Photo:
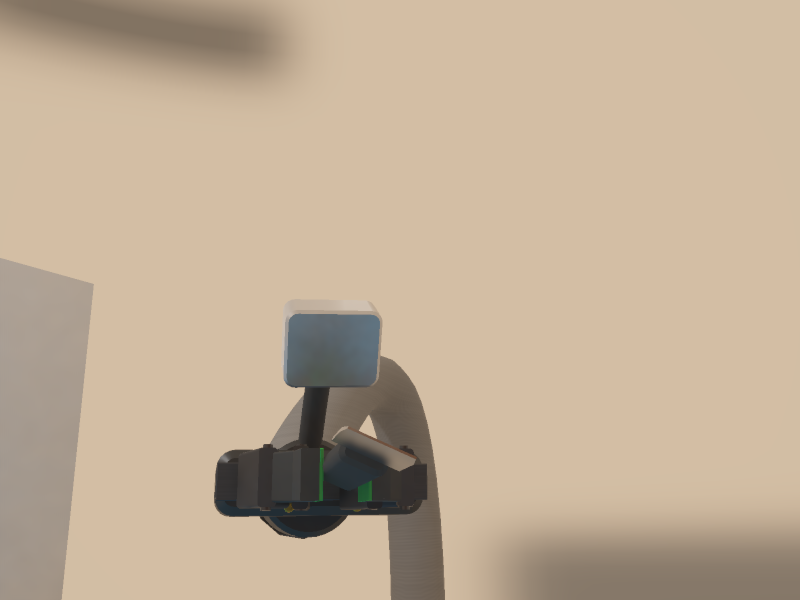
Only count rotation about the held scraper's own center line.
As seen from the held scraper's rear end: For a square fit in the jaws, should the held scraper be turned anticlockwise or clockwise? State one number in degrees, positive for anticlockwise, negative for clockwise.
-23.6
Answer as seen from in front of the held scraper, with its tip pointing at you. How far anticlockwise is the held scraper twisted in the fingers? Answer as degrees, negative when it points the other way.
-23.6
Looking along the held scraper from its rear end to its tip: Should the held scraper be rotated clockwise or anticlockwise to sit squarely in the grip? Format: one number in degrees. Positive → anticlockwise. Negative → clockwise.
-23.6
